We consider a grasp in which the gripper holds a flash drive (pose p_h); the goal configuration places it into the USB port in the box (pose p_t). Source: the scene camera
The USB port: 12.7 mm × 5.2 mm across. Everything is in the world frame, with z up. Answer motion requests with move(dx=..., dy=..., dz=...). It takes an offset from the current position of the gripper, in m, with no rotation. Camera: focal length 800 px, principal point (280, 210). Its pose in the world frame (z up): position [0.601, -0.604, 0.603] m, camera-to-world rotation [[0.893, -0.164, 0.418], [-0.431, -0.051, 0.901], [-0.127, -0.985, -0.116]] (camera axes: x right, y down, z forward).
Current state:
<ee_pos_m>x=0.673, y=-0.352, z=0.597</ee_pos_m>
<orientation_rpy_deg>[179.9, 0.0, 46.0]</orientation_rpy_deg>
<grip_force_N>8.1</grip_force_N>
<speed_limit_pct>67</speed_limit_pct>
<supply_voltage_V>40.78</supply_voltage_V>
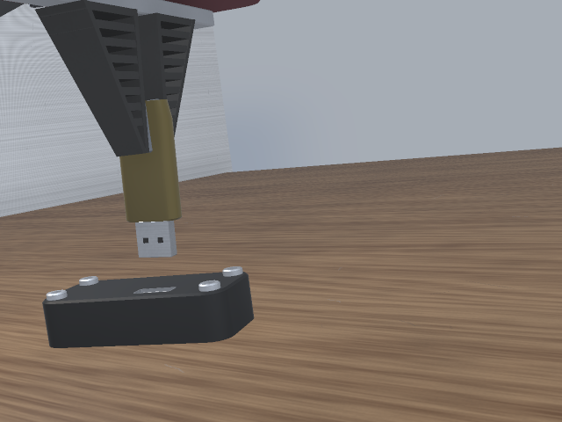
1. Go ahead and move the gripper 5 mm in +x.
move(dx=0.005, dy=0.000, dz=0.000)

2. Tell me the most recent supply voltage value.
40.78 V
